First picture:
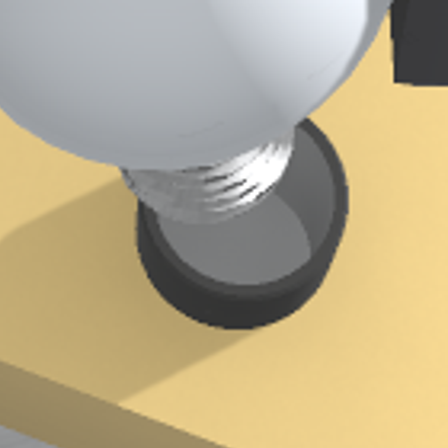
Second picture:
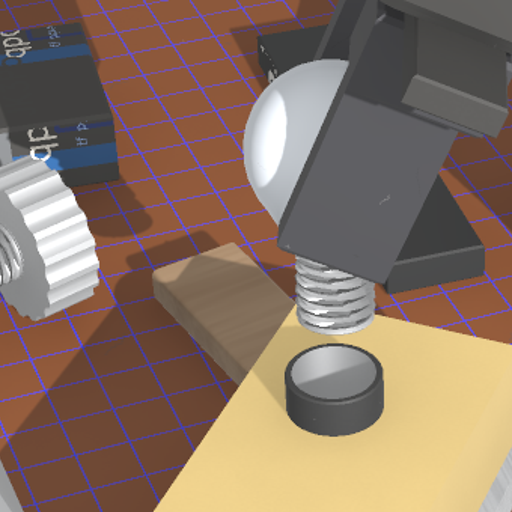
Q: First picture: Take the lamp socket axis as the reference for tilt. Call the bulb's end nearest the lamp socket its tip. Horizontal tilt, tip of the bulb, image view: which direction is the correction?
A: Left

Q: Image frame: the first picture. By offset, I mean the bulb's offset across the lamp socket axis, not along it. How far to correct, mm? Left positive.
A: -5 mm
